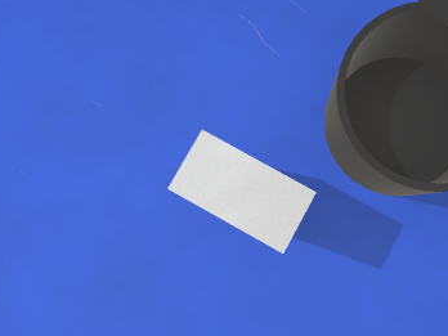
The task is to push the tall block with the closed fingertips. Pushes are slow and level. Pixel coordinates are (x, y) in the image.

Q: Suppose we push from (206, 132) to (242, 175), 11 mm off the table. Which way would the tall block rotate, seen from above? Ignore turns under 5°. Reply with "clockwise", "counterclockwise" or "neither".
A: neither
